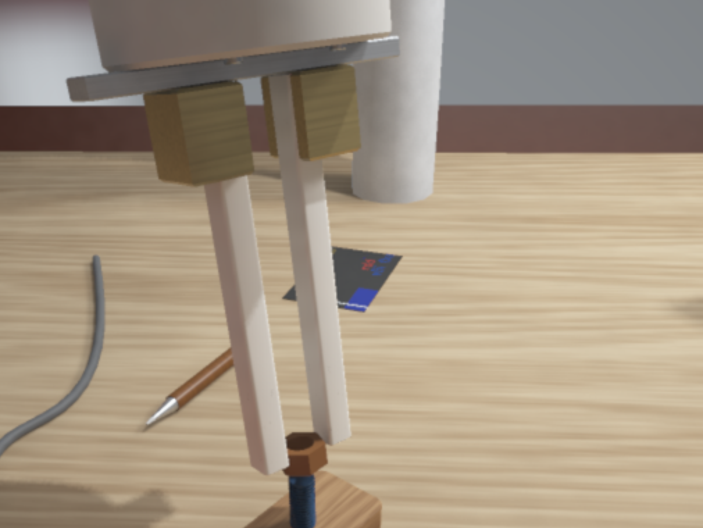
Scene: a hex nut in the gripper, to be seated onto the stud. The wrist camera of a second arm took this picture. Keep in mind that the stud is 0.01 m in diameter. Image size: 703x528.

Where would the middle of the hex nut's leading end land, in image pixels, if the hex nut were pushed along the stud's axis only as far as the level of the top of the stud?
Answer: (303, 477)

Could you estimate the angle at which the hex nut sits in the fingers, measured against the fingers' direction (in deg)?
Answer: 0

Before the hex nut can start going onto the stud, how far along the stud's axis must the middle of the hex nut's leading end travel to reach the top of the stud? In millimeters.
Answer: 6.2 mm

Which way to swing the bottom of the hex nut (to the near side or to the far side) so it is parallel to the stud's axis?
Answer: far side

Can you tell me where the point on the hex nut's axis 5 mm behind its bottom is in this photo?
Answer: (301, 451)

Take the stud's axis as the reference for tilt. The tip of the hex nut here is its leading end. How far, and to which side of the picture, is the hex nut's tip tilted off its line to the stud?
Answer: 5° to the right

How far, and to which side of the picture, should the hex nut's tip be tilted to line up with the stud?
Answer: 5° to the left

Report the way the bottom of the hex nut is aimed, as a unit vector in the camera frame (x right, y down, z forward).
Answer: [0.11, 0.91, 0.39]

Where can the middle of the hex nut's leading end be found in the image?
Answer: (302, 464)

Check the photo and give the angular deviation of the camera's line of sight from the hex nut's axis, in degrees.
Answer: 60

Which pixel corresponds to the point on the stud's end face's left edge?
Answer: (288, 477)

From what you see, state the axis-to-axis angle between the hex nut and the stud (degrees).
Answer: 11
